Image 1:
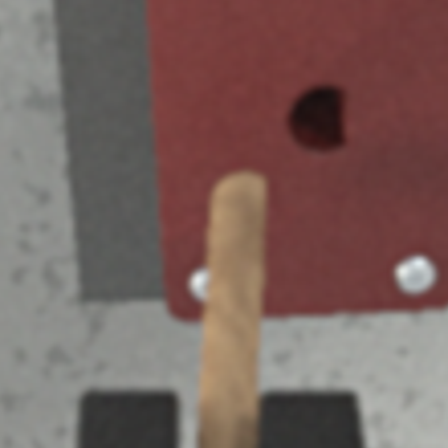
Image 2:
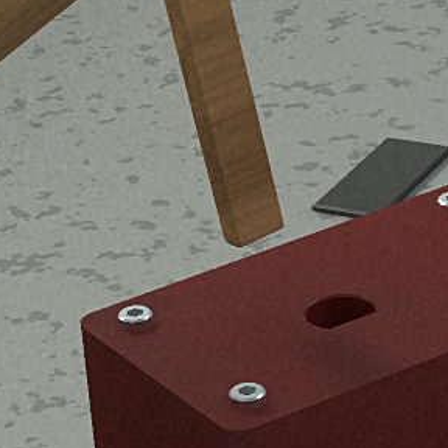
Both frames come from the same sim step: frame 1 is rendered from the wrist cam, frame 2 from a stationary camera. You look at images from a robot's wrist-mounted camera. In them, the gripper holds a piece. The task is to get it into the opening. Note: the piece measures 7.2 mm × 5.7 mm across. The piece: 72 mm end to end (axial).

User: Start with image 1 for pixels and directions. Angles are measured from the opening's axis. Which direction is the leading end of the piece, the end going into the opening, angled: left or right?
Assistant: right
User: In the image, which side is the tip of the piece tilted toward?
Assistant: Right
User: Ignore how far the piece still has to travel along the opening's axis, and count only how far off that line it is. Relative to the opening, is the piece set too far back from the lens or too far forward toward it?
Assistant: Too far back from the lens, 4 mm.
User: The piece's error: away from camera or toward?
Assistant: Away from the camera.
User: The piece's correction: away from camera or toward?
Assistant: Toward the camera.
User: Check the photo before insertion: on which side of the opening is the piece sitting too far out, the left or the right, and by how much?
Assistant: The left, 10 mm
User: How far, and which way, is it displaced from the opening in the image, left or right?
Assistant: 10 mm left
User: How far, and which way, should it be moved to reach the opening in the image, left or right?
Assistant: 10 mm right
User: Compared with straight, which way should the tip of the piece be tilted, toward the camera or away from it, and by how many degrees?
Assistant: Away from the camera, 7°
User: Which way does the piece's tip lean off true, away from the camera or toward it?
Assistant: Toward
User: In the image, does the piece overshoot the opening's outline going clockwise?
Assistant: Yes.
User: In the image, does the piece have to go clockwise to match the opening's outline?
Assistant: No.
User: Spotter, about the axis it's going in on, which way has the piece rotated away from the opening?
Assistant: Clockwise
